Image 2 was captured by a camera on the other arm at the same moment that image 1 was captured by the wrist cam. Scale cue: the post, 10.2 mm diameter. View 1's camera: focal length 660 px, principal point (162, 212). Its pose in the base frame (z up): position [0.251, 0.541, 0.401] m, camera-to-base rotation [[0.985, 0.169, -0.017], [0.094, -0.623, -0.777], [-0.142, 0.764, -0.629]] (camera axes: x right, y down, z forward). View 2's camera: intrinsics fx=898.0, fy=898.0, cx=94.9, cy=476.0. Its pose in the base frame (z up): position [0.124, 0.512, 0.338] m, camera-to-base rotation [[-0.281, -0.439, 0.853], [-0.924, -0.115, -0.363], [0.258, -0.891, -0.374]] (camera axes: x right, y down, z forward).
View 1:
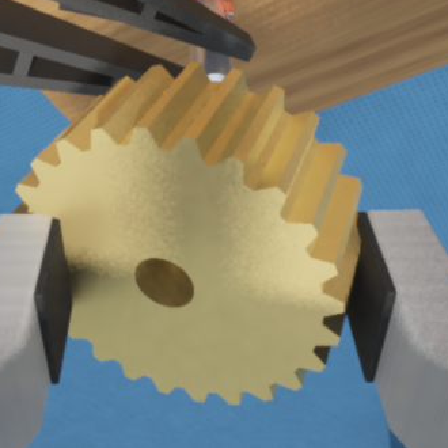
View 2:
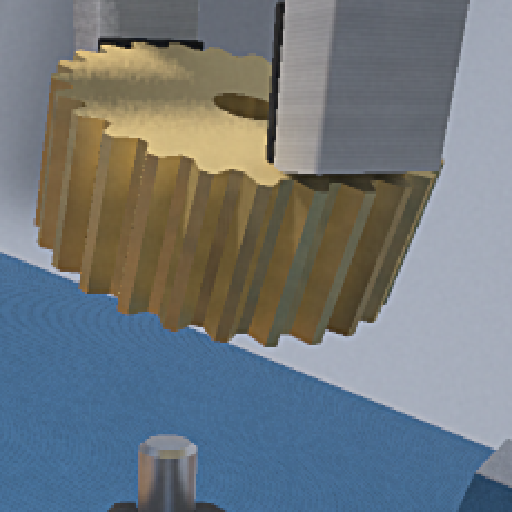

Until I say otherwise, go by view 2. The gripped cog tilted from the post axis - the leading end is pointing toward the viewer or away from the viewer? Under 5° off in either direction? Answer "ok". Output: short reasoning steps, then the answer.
If it were straight, the gripped cog would be seen about 83° from end-on
It's seen about 65° from end-on
Its rear end leans 83 - 65 = 18° toward the viewer, so its leading end points away from the viewer
So: Away

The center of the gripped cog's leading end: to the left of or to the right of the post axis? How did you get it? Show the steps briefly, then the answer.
Leading end at (211, 248), post at (168, 442)
Gap along the axis ≈ 32.9 mm
Pushed straight on, it lands at (202, 442)
Its miss has a component of 34.6 px to the right
Scale that way ≈ 5.79 px/mm
Offset = 34.6 / 5.79 = 6.0 mm
So: Right

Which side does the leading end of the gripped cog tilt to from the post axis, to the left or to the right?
Left
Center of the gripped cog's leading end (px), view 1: (208, 206)
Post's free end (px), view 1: (214, 97)
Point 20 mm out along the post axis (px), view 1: (219, 144)
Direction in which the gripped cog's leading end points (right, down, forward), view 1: [0.38, -0.57, 0.73]
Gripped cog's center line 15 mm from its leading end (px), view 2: (235, 156)
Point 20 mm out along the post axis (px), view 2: (171, 327)
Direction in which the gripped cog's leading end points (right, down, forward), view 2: [-0.15, 0.75, 0.64]
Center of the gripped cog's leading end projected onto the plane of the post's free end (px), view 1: (203, 119)
